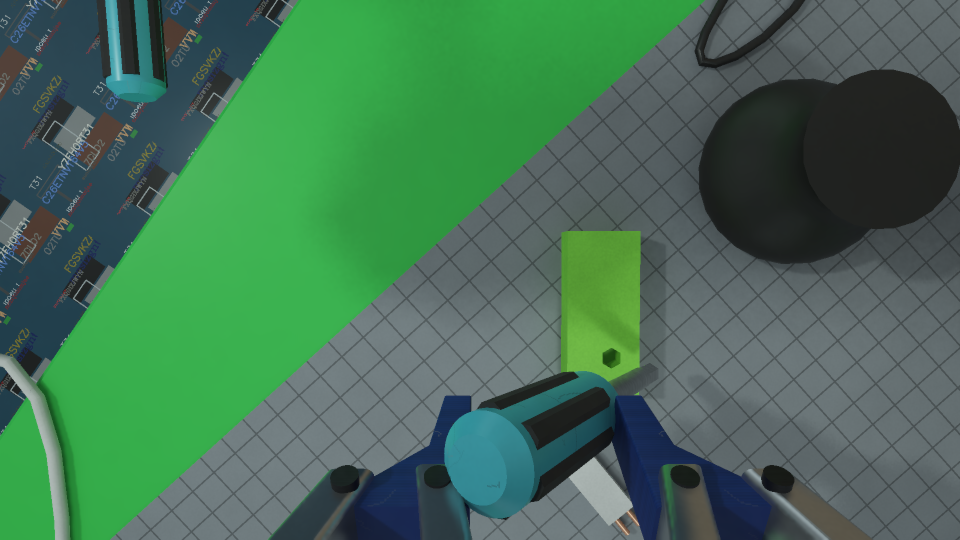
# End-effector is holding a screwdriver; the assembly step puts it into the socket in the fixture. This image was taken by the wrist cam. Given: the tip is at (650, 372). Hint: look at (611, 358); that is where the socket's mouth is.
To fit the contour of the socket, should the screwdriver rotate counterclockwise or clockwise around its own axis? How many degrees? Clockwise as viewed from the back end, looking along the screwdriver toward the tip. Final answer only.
0 degrees
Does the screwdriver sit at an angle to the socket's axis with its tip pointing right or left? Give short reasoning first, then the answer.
Tip at (650, 372)
50 mm back along its center line: (589, 406)
If it were straight, that would be at (725, 424)
The difference has a component of 123.7 px left
At about 4.57 px/mm, that's 123.7 / 4.57 = 27.1 mm
Its back end leans asin(27.1 / 50) = 33° that way, so its tip points right
Final answer: right
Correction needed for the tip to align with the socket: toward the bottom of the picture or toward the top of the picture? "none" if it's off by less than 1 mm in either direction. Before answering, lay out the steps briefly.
Tip at (650, 372), socket at (611, 358)
Gap along the axis ≈ 12.2 mm
Pushed straight in, it lands at (638, 364)
Its miss has a component of 6.2 px toward the bottom of the picture
Scale that way ≈ 3.04 px/mm
Offset = 6.2 / 3.04 = 2.0 mm
Final answer: up
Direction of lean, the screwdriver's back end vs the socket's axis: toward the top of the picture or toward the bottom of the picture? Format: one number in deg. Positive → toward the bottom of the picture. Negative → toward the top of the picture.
-2
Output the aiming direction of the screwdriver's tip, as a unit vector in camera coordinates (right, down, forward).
[0.54, 0.01, 0.84]
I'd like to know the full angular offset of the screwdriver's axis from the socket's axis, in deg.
33
